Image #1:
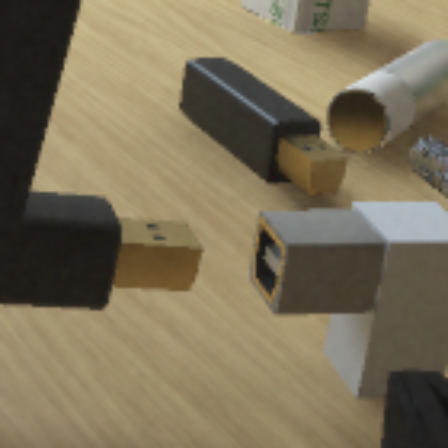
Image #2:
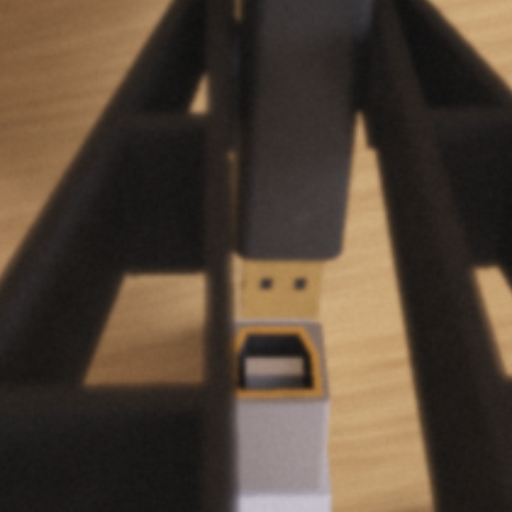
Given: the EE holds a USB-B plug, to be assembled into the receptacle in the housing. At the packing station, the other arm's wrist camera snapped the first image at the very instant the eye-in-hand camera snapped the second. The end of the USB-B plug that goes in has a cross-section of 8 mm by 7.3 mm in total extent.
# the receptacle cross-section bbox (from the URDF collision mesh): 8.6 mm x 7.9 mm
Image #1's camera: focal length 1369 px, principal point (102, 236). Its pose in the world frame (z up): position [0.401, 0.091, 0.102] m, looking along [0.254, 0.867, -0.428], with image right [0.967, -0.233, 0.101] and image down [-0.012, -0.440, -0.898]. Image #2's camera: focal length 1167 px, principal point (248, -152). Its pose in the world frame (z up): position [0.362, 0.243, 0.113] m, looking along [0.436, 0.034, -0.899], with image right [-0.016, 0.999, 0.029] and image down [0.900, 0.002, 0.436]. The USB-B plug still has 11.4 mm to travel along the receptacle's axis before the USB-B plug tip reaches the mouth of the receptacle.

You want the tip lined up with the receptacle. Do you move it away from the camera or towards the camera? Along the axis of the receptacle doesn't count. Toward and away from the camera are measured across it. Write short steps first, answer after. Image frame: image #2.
Image #2: tip at (278, 291), receptacle at (274, 361)
Image #1: tip at (190, 258), receptacle at (267, 262)
Let g be the gap along the axis, d the offset away from image #2's camera, and s the offset to the right in image #2
s ≈ 0.2 mm
In image #2 it looks 6.9 mm out along the axis: 0.65 g + 0.76 d = 6.9
In image #1 it looks 10.6 mm out along the axis: 0.93 g + 0.2 d + 0.31 s = 10.6
Solving: g = 11.5 mm, d = -0.8 mm
Answer: away

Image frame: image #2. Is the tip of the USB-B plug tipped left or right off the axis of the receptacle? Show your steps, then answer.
Tip at (278, 291)
30 mm back along its center line: (295, 81)
If it were straight, that would be at (287, 65)
The difference has a component of 8.5 px right
At about 10.37 px/mm, that's 8.5 / 10.37 = 0.8 mm
Its tail end leans asin(0.8 / 30) = 2° that way, so its tip points left
Answer: left

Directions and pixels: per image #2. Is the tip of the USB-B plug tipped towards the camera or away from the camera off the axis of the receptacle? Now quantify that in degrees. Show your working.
If it were straight, the USB-B plug would be seen about 43° from end-on
It's seen about 39° from end-on
Its tail end leans 43 - 39 = 4° towards the camera, so its tip points away from the camera
Answer: away, 4 deg
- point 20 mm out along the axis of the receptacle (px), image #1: (130, 264)
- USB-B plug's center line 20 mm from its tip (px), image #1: (49, 249)
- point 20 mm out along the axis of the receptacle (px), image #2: (279, 227)
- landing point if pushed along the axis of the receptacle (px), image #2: (275, 366)
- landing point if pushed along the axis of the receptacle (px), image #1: (268, 257)

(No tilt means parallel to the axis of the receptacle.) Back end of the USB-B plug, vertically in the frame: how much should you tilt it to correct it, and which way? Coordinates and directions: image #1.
5°, down

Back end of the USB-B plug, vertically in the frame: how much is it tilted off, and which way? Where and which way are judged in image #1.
5°, up

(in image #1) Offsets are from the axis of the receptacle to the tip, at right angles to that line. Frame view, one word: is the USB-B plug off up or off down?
up

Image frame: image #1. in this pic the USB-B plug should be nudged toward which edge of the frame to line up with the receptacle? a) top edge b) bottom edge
b
